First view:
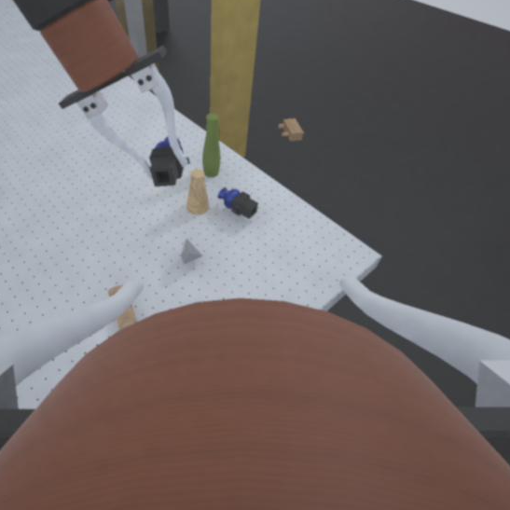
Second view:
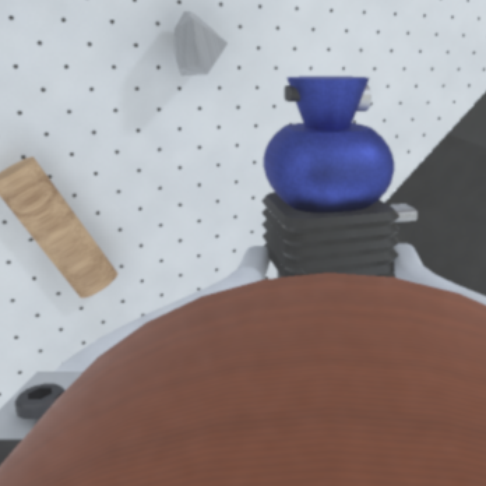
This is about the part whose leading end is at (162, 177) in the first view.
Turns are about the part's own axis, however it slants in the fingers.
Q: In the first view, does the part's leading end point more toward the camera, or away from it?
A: toward

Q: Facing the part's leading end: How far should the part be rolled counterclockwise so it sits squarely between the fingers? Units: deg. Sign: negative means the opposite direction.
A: 18

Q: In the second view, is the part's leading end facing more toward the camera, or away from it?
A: away

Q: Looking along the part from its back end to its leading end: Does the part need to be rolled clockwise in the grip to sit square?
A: yes
